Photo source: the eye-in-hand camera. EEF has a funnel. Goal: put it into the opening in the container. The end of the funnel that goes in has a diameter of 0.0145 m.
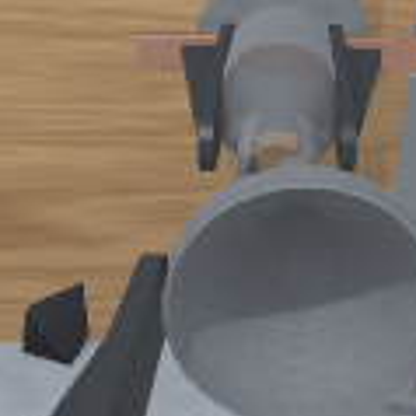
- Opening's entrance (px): (275, 172)
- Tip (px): (294, 176)
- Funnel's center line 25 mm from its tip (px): (297, 213)
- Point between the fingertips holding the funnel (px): (303, 283)
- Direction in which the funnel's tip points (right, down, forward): [-0.03, -0.30, 0.95]
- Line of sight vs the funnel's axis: 21.3°

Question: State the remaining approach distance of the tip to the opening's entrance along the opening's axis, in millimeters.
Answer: Unclear from this far: about 0 to 12 mm. A closer look would settle it.
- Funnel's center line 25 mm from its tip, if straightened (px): (294, 213)
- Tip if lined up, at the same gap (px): (275, 176)
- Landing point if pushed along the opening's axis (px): (294, 172)
